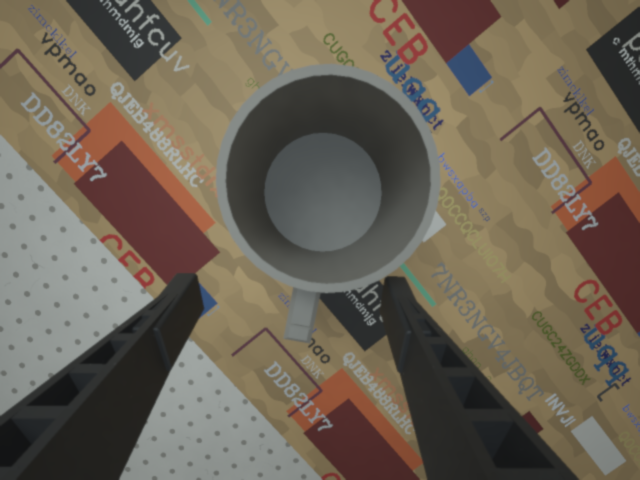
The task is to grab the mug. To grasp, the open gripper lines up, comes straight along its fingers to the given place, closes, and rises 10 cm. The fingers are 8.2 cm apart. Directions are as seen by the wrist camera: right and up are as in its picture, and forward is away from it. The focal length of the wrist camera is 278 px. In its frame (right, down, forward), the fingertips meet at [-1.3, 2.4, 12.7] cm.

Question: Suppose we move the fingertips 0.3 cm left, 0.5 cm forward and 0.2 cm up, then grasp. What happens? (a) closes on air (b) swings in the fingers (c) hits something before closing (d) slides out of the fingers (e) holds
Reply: e
